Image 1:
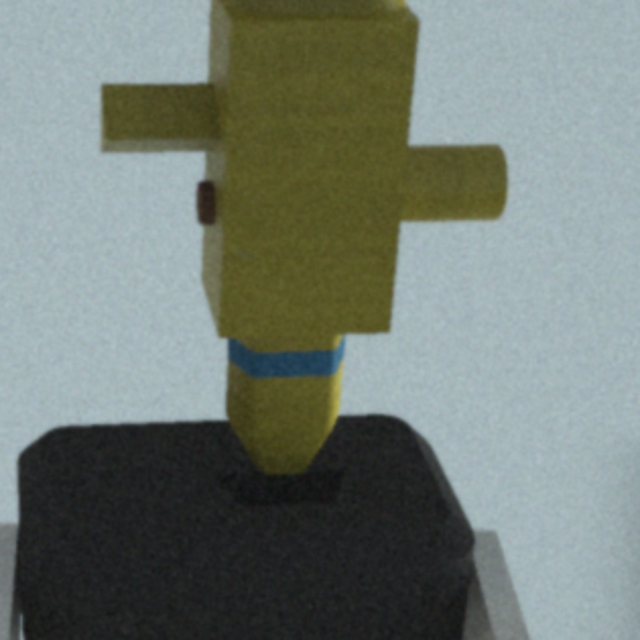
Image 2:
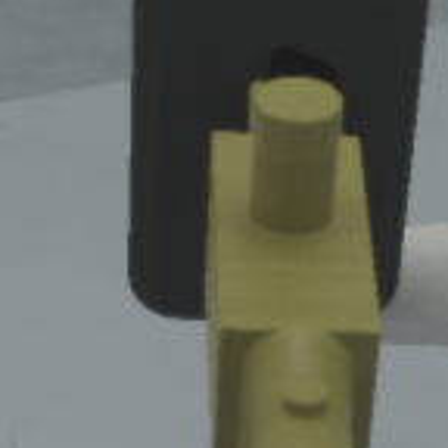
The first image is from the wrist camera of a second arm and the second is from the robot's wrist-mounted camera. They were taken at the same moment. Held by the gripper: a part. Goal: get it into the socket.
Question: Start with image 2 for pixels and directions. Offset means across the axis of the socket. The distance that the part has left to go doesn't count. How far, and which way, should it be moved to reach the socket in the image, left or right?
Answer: 2.3 mm right
